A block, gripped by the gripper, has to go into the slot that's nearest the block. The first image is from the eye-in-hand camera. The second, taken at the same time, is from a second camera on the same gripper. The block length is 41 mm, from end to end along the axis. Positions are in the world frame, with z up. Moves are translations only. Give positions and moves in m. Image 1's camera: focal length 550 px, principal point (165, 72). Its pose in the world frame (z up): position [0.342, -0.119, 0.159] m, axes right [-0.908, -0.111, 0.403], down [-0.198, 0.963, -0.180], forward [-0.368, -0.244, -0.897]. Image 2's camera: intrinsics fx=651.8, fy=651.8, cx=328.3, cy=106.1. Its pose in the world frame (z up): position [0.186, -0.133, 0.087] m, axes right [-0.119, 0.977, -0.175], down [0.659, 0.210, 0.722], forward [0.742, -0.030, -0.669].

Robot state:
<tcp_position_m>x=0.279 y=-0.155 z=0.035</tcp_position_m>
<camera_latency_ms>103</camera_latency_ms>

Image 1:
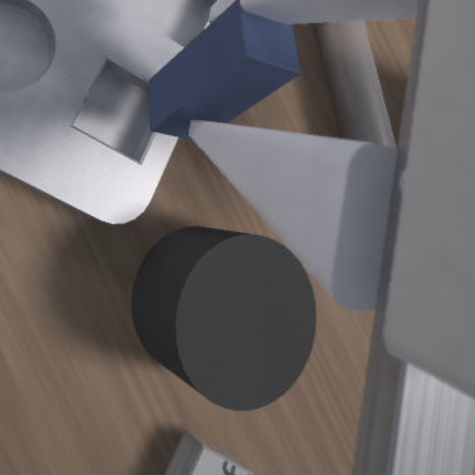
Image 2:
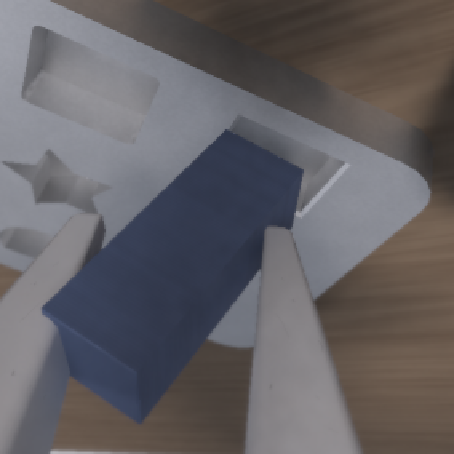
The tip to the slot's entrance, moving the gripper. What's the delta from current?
x=0.011 y=0.000 z=-0.010

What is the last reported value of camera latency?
103 ms

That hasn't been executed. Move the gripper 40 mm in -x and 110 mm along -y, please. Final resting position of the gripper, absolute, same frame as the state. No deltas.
x=0.239 y=-0.265 z=0.035
